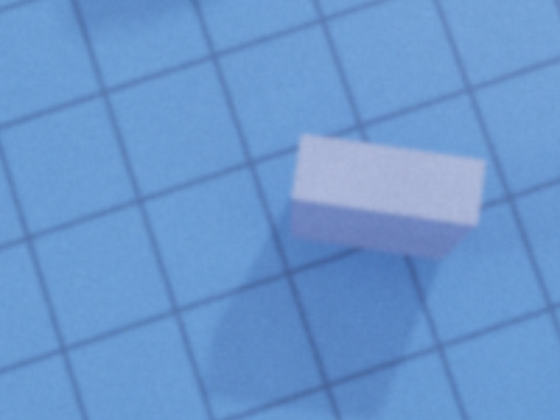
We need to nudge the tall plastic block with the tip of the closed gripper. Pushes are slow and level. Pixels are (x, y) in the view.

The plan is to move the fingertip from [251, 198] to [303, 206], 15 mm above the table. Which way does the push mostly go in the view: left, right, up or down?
right

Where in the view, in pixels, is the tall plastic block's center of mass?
[378, 202]

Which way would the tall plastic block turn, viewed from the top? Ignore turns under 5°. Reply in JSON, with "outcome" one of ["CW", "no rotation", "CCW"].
{"outcome": "no rotation"}
